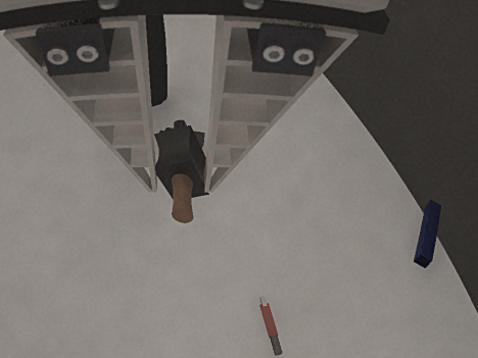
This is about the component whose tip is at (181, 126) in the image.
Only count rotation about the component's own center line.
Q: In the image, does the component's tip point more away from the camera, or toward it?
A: Away

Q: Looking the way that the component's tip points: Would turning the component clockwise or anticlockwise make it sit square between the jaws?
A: Clockwise
